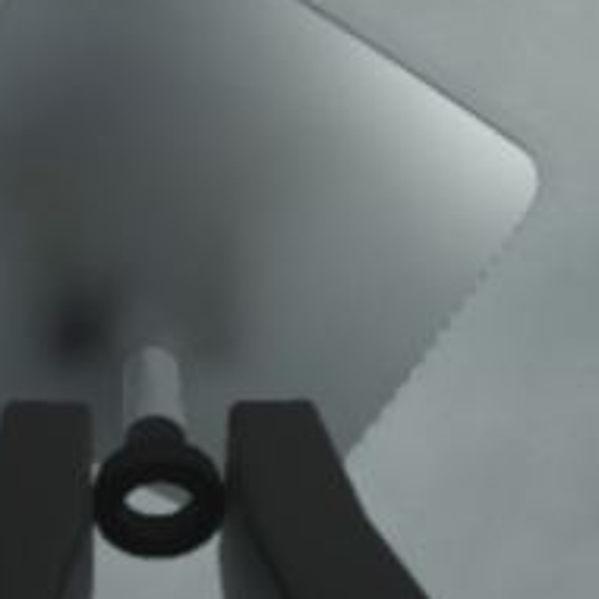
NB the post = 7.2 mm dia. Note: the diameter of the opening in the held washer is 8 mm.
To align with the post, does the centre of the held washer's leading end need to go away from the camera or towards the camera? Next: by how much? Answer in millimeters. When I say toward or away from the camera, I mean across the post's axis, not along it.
Towards, 1.2 mm

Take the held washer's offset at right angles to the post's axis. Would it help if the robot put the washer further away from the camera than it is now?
No

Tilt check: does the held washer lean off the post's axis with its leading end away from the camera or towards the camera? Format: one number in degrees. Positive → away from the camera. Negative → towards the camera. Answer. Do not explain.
-5

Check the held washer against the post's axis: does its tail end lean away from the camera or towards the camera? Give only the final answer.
Away

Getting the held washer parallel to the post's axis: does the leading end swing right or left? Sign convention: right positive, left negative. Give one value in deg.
-1
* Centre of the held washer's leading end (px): (157, 487)
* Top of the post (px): (155, 441)
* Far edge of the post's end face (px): (156, 467)
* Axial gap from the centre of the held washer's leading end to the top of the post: 7.9 mm
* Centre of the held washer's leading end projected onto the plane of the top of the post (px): (155, 450)
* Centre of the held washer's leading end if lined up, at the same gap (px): (157, 478)
